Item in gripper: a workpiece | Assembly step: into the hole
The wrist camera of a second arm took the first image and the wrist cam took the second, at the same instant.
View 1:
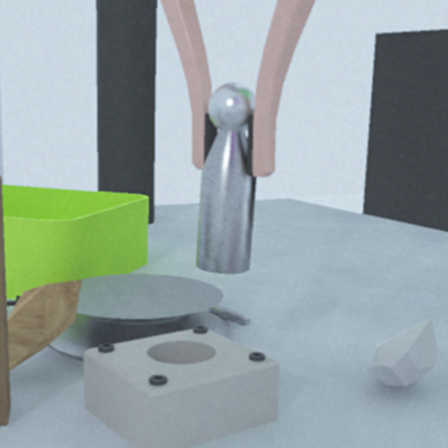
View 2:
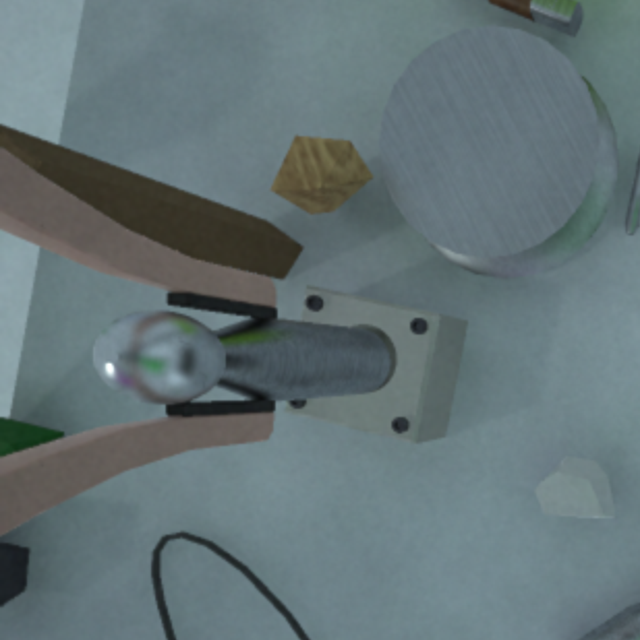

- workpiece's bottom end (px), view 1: (222, 267)
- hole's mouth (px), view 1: (181, 352)
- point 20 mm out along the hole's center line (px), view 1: (182, 294)
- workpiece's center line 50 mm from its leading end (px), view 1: (233, 120)
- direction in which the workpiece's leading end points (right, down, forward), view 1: [-0.09, 0.97, 0.21]
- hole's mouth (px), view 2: (364, 358)
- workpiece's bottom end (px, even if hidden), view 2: (358, 361)
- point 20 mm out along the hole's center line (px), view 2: (319, 355)
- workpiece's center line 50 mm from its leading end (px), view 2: (184, 358)
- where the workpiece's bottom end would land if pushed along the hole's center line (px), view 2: (412, 364)
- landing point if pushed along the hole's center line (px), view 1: (220, 341)
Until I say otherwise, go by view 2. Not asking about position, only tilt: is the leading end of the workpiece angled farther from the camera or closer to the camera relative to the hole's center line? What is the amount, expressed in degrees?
farther, 2°
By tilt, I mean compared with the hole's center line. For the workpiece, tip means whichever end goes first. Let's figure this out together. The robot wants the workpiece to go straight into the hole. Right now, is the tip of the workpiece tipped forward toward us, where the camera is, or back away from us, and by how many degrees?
Back away from us, 2 degrees.
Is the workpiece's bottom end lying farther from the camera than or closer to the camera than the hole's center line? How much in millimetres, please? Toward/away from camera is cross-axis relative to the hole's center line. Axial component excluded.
closer, 17.2 mm
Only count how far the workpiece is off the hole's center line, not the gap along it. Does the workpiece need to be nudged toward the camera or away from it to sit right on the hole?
Away from it
